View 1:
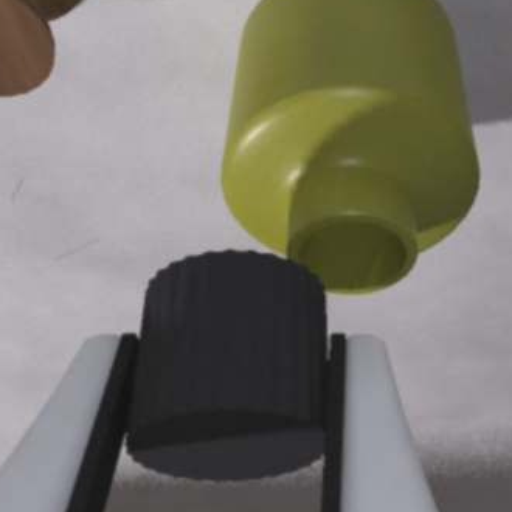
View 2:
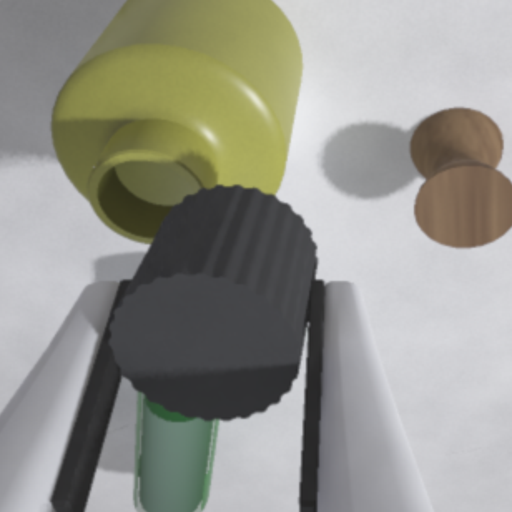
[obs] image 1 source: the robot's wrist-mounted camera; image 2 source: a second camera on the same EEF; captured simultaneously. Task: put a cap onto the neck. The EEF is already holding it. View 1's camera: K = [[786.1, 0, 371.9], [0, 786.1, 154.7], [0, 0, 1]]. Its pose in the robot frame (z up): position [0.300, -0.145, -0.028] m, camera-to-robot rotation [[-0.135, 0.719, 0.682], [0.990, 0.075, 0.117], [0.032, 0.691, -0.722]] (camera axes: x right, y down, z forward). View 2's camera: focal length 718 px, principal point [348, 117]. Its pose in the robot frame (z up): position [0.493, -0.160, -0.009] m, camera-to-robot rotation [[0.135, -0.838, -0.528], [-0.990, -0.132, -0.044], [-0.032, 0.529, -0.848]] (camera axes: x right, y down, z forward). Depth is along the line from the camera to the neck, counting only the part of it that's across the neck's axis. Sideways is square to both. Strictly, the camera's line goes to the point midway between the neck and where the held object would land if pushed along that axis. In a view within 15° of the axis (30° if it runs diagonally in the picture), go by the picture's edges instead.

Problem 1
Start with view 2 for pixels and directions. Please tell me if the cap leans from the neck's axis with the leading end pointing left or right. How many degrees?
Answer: Right, 4°

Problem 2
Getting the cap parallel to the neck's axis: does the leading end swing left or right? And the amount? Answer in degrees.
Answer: Left, 4°

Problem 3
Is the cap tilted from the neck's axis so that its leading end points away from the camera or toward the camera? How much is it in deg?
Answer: Away, 5°

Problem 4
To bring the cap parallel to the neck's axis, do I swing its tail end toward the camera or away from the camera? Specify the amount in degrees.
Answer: Away, 5°

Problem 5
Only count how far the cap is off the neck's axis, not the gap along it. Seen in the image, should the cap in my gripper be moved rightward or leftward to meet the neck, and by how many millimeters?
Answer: Leftward, 18 mm

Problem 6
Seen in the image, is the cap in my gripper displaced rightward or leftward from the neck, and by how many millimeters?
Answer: Rightward, 18 mm
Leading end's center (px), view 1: [237, 298]
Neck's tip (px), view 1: [352, 257]
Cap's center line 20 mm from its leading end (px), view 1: [231, 422]
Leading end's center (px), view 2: [238, 253]
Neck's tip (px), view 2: [147, 200]
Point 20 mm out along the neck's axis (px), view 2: [114, 278]
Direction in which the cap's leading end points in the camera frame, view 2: [0.07, -0.43, 0.90]
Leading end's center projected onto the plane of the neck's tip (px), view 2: [247, 215]
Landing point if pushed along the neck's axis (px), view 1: [242, 248]

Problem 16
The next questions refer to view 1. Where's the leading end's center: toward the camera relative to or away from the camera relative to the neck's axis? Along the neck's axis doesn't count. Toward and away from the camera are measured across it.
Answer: Toward

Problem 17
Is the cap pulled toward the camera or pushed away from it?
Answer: pulled
